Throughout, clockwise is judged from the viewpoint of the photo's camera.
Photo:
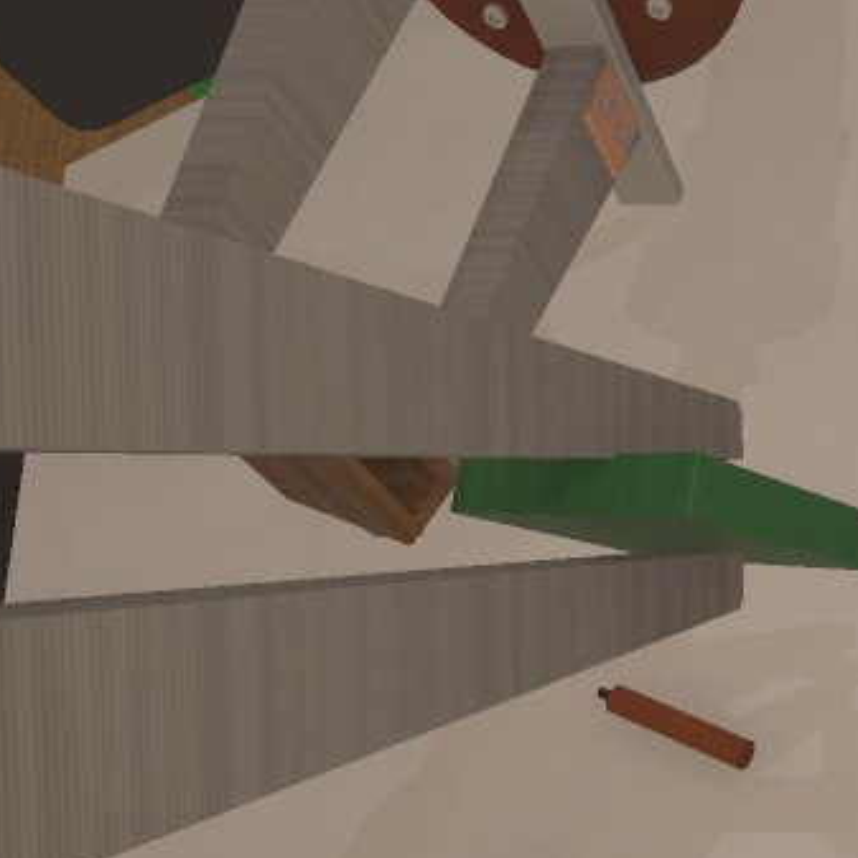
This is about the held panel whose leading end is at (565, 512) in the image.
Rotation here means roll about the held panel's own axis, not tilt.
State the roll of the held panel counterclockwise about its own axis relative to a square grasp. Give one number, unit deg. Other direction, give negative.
-13

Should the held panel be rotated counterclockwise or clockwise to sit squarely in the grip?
counterclockwise
